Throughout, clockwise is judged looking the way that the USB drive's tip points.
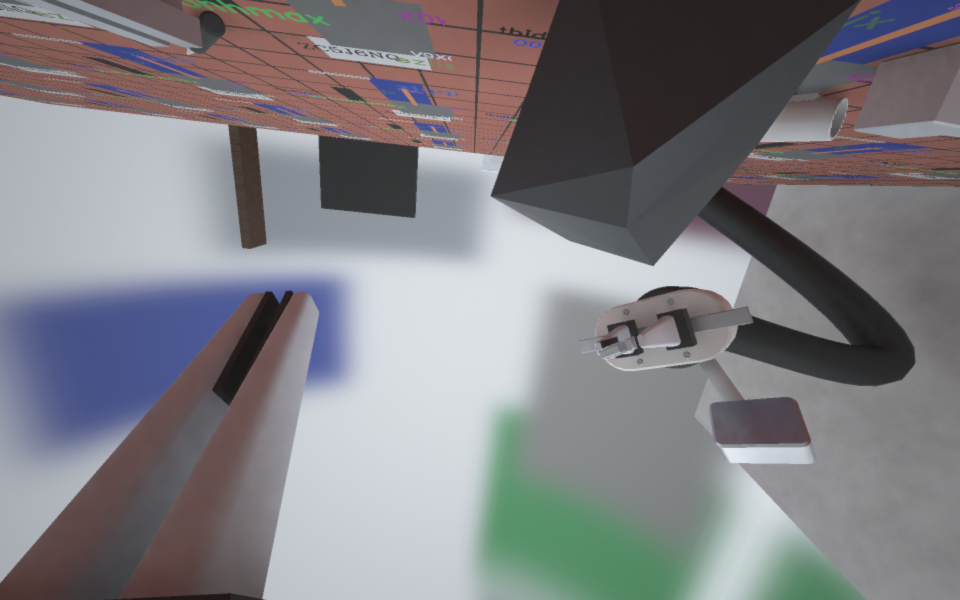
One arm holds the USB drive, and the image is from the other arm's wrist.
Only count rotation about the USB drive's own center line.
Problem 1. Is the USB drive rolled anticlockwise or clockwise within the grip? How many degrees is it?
clockwise, 11 deg
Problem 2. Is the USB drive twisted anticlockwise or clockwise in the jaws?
clockwise
